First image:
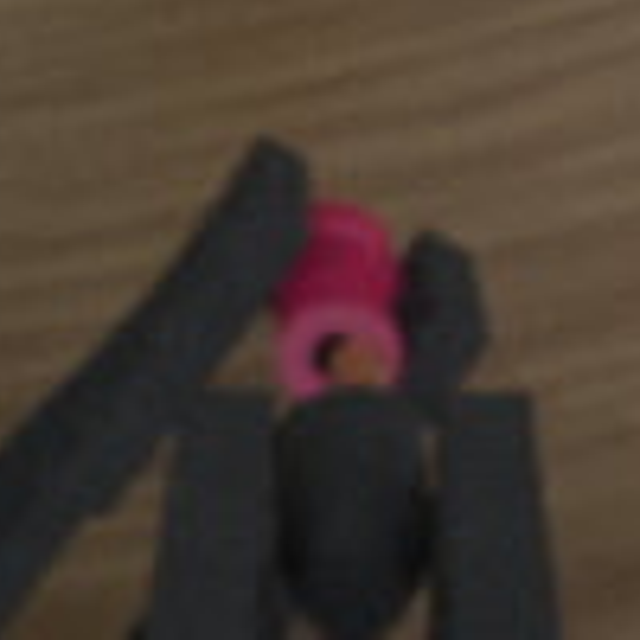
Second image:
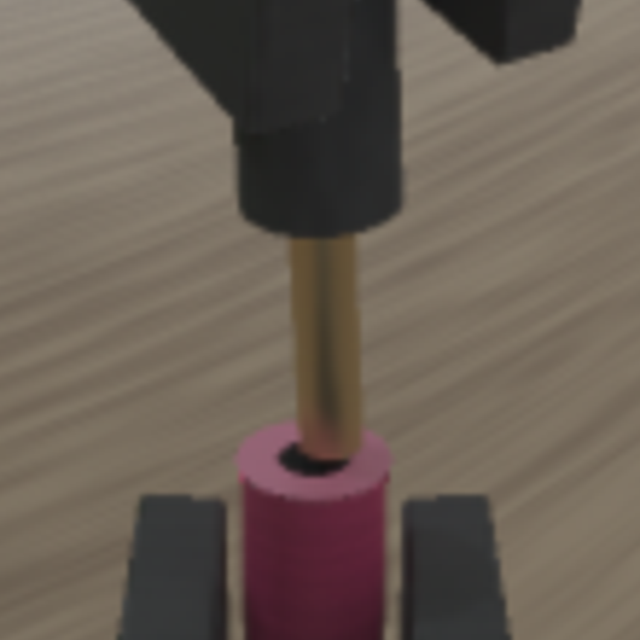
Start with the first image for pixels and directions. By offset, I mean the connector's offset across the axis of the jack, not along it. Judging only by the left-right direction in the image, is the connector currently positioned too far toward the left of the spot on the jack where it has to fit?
No

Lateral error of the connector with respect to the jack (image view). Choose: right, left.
Right

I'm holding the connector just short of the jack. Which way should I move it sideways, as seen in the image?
Left.

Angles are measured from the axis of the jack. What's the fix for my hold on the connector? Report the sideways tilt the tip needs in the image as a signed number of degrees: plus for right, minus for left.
-2.8°

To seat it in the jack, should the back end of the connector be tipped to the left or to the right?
right
